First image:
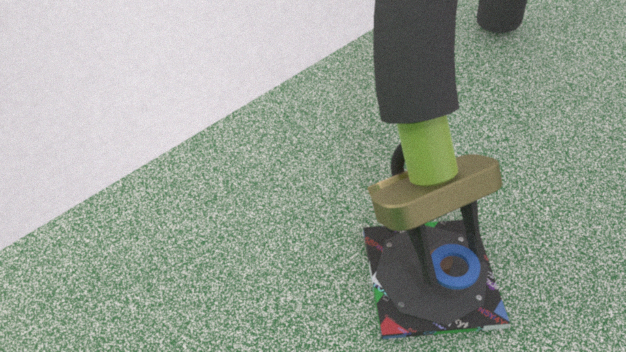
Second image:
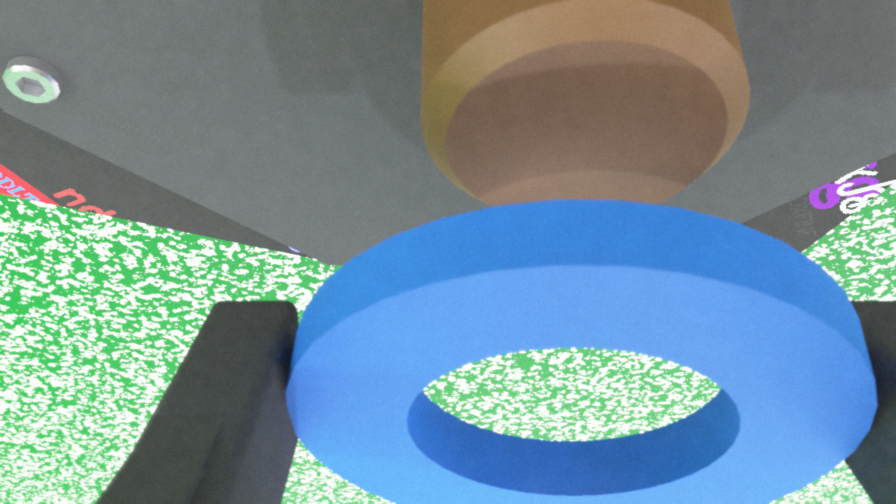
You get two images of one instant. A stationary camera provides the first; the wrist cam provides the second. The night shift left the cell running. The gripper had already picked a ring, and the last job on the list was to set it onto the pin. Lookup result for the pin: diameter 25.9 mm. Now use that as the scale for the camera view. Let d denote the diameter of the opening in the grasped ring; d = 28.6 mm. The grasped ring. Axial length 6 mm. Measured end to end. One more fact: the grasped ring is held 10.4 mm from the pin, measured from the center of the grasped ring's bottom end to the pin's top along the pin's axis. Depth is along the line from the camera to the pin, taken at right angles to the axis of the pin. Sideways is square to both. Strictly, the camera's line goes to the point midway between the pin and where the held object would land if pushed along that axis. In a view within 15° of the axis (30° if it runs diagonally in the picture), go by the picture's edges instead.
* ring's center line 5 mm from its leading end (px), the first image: [454, 265]
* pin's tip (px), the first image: [440, 258]
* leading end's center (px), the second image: [568, 372]
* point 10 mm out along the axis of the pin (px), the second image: [595, 248]
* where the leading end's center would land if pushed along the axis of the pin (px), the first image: [452, 273]
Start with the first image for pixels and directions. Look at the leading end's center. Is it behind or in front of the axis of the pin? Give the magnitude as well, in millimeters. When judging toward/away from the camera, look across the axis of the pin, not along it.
in front, 13 mm
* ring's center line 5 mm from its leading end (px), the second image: [569, 422]
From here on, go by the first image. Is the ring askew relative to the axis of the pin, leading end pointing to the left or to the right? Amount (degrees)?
right, 5 degrees
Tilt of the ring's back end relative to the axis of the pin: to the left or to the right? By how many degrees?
left, 5 degrees
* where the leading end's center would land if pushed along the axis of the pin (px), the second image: [560, 276]
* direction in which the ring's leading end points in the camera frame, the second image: [0.06, -0.80, 0.60]
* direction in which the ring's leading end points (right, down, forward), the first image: [0.09, 0.67, 0.74]
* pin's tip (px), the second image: [584, 143]
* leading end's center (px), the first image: [454, 267]
